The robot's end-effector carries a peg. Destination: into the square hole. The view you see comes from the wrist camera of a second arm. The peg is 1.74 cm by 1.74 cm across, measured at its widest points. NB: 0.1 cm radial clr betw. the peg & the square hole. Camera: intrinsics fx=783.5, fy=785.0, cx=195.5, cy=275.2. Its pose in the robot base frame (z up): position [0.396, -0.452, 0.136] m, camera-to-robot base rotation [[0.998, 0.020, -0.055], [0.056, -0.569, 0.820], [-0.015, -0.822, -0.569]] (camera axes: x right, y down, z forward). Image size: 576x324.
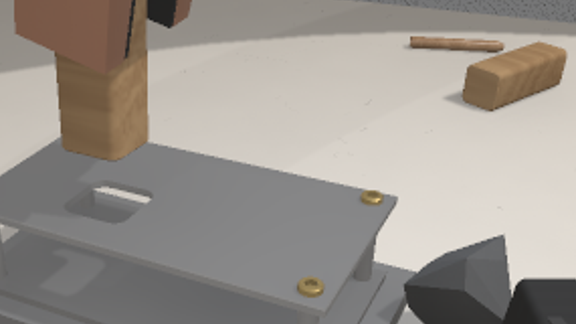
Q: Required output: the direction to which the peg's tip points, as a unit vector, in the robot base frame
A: [-0.03, -0.05, -1.00]

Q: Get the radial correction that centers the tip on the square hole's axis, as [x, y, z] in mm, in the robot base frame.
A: [-0.5, 0.0, 0.0]

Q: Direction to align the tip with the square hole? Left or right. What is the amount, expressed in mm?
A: Left, 1 mm

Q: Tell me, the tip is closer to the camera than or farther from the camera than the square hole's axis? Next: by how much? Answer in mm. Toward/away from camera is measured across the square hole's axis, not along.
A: 0 mm

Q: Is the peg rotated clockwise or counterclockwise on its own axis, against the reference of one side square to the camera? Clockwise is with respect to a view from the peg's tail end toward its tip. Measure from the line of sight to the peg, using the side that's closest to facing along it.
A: Clockwise

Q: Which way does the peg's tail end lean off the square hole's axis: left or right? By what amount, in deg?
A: Right, 2 degrees

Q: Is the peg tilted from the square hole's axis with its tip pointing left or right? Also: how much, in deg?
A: Left, 2 degrees

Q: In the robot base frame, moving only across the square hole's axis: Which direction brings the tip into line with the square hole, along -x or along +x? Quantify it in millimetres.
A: -x, 1 mm

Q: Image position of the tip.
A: (105, 144)

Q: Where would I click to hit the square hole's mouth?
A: (108, 200)

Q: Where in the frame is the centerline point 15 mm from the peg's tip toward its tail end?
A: (103, 87)

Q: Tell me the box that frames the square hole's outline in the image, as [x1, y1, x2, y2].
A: [57, 178, 158, 226]

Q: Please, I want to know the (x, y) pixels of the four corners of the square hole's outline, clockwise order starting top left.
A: (57, 209), (98, 178), (158, 192), (120, 226)

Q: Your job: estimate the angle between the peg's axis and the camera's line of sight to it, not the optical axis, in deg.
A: 68 degrees

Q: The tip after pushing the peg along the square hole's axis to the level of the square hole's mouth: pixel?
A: (110, 200)
